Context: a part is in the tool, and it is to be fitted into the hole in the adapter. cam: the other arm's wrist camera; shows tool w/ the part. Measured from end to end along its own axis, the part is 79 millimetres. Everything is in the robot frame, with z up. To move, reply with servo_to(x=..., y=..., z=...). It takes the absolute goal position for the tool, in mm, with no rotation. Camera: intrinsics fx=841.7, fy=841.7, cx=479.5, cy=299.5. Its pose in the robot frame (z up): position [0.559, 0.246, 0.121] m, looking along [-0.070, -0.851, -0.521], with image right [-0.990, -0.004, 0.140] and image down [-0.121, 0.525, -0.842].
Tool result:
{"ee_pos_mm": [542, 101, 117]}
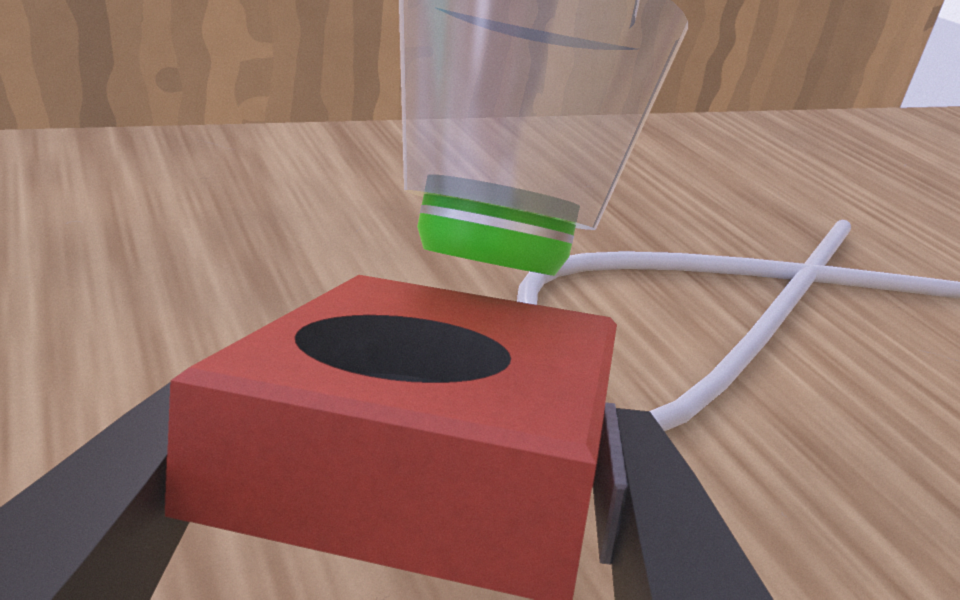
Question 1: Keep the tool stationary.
servo_to(x=542, y=101, z=117)
